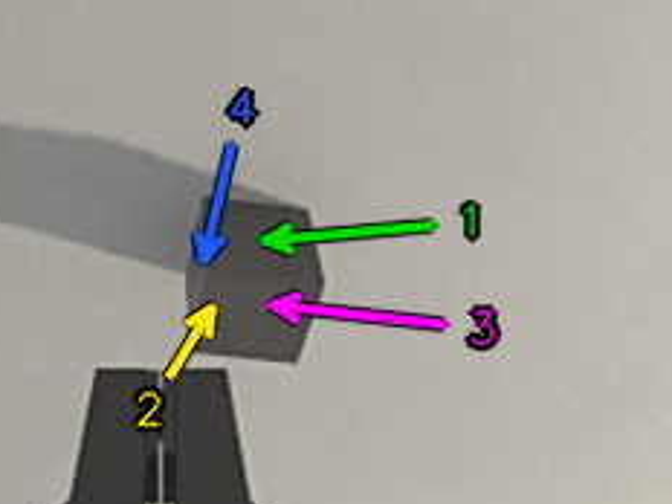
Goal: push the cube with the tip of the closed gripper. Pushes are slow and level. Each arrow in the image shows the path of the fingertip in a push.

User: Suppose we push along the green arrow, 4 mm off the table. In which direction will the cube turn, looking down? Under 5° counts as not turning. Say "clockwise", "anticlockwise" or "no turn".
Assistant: anticlockwise

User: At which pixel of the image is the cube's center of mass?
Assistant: [249, 279]

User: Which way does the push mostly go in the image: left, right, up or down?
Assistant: left

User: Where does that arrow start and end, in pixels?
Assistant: From [430, 225] to [266, 240]
